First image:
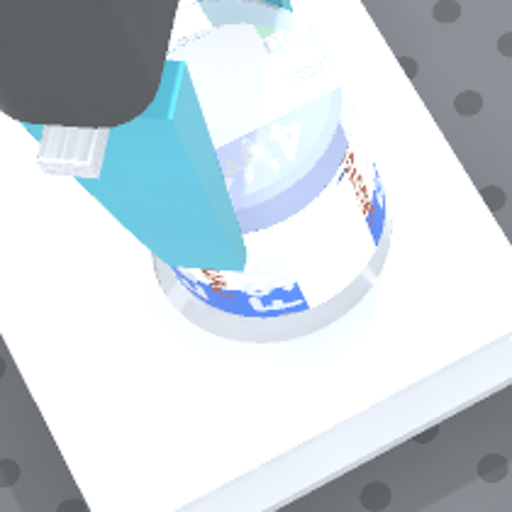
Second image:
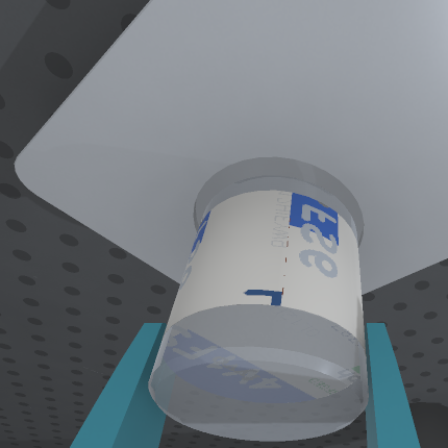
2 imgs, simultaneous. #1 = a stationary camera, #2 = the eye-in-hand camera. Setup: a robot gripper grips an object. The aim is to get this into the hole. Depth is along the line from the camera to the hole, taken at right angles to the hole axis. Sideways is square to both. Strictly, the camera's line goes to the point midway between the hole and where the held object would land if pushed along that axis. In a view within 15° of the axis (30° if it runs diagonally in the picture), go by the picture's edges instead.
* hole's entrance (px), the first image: (271, 233)
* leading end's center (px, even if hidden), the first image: (281, 233)
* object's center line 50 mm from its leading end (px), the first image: (231, 129)
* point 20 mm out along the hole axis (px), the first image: (252, 193)
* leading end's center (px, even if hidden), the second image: (280, 236)
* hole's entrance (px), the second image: (279, 230)
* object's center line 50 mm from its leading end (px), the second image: (266, 361)
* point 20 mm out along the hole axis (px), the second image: (274, 273)
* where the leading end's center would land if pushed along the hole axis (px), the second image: (280, 236)
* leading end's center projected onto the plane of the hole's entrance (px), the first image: (281, 233)
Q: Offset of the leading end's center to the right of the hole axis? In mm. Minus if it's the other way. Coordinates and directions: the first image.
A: 2.2
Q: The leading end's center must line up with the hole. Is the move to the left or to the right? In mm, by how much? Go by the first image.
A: left, 2.2 mm
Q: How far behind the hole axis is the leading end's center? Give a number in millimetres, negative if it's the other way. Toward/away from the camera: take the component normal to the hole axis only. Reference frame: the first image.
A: -1.3
